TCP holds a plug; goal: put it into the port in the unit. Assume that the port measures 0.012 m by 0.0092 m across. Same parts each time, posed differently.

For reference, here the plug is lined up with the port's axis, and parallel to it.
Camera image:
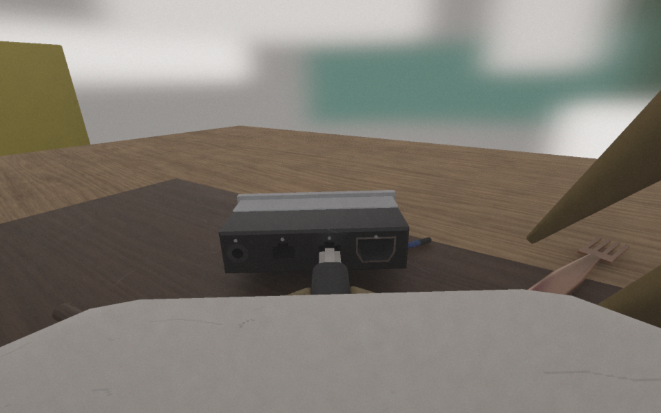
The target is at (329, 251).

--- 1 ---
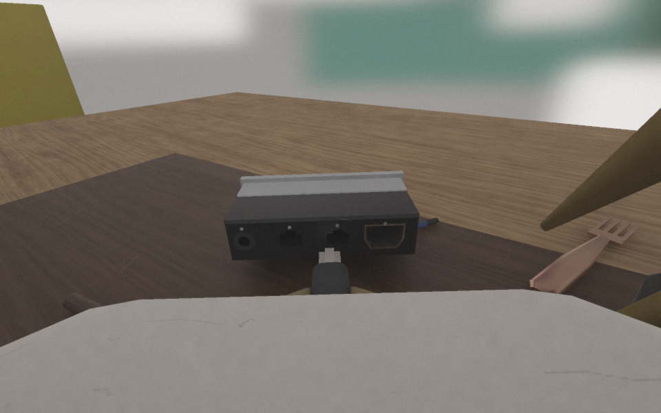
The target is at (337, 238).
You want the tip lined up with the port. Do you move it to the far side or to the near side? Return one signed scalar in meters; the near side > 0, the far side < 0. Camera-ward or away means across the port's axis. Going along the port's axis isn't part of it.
0.0075
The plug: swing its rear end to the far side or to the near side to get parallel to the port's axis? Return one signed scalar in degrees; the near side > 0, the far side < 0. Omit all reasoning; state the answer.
-6

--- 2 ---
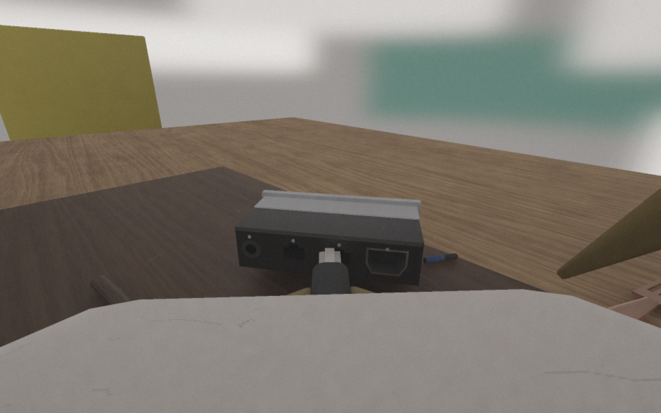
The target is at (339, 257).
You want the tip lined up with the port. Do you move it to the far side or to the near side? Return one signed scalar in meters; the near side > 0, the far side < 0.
-0.0013
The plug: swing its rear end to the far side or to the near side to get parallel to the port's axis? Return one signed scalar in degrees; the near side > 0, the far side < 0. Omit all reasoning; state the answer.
-4

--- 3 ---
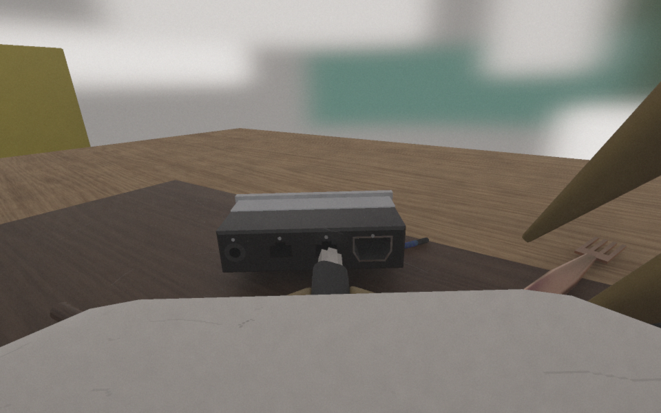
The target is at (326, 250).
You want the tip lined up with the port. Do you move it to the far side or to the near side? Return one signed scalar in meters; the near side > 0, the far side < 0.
0.0002
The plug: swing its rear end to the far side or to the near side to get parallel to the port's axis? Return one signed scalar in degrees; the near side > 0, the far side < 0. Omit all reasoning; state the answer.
1

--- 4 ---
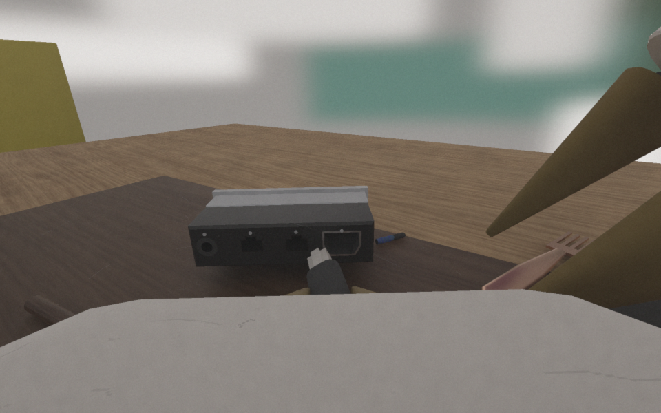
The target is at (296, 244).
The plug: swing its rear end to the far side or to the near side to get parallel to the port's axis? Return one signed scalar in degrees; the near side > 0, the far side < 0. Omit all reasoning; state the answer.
-1

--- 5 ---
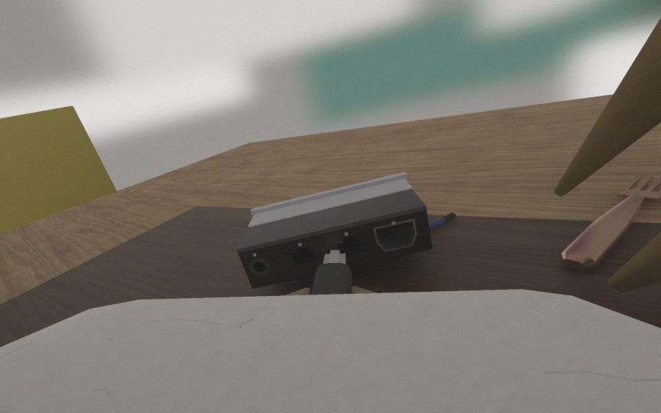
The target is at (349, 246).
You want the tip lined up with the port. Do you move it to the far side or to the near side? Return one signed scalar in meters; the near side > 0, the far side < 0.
0.0052
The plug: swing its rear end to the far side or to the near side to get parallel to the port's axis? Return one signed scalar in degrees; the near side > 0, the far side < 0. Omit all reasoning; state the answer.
-4

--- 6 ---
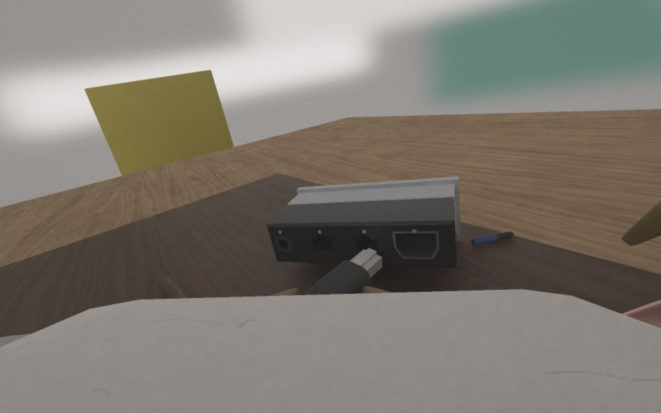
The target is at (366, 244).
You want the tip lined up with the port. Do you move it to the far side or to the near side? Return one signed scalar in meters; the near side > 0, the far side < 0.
0.0011
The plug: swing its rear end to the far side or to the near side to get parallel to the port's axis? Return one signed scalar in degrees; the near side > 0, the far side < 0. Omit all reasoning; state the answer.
10

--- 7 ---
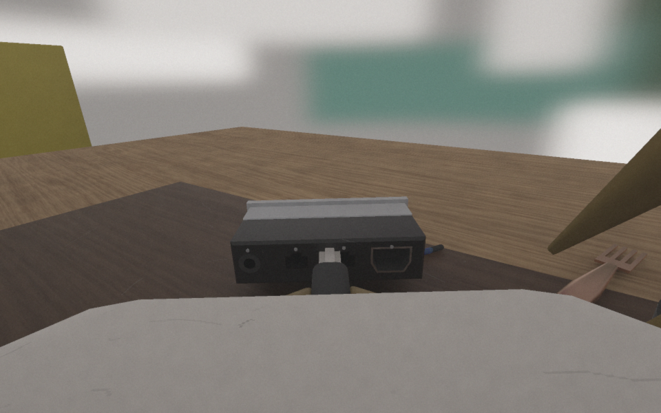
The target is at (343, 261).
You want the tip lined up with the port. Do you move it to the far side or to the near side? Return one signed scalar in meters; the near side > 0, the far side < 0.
-0.0039
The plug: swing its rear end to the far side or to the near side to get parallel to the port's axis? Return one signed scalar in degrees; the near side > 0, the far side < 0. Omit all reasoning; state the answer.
0
